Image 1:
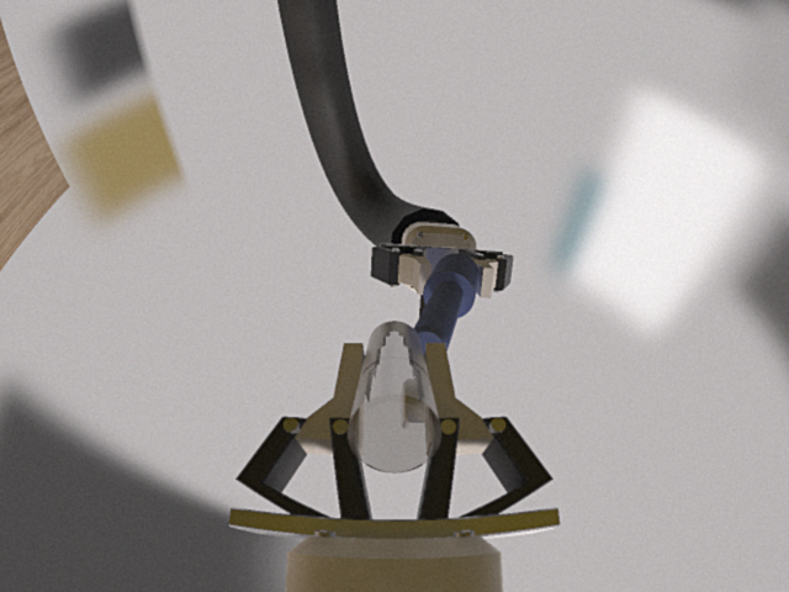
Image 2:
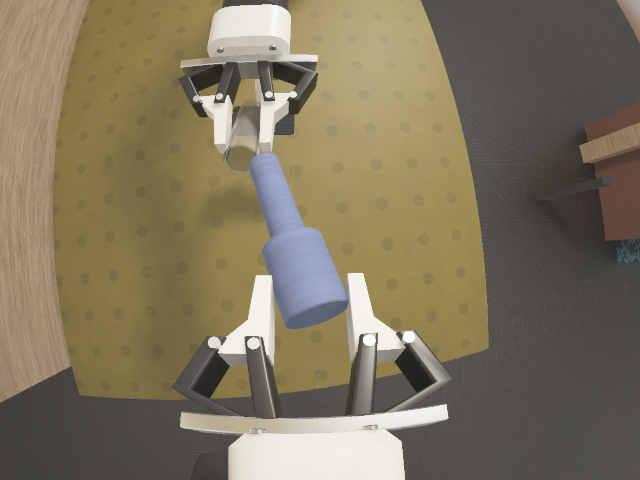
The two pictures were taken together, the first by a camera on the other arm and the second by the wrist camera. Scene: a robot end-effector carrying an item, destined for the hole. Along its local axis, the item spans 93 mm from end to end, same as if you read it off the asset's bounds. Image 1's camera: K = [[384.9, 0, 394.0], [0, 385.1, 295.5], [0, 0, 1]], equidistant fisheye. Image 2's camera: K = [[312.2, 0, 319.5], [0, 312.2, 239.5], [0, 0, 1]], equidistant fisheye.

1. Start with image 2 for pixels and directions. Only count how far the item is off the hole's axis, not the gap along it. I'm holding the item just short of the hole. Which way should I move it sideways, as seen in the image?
Left.

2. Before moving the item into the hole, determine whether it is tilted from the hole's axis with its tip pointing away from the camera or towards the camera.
Towards

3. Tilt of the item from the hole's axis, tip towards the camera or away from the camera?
Towards

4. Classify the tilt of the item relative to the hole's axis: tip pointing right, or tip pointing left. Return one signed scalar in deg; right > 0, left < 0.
-18.5

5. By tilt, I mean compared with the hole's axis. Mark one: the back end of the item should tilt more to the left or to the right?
left

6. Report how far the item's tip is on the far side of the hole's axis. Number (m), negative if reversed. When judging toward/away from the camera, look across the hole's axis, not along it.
-0.0040

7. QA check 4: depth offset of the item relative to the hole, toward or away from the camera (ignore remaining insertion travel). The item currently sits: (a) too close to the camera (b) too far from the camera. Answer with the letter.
a

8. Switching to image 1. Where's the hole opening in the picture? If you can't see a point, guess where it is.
(394, 346)

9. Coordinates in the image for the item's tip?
(427, 345)

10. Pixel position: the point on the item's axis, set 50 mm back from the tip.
(446, 300)

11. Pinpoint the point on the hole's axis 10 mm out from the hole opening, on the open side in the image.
(394, 339)

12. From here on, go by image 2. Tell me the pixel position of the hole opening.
(240, 160)

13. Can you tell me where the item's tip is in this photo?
(262, 161)

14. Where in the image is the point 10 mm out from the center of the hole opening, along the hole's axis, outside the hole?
(238, 169)

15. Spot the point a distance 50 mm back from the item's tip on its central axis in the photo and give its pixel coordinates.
(287, 232)

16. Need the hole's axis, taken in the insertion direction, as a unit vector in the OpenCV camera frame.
[-0.08, -0.72, 0.69]

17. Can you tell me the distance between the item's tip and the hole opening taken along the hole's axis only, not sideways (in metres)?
0.0039 m

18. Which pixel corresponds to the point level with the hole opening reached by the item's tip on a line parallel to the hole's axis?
(263, 157)

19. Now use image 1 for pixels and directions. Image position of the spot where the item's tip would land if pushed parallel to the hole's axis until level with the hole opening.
(428, 348)

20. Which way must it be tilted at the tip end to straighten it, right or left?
right

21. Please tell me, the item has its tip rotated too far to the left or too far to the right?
Too far to the left.
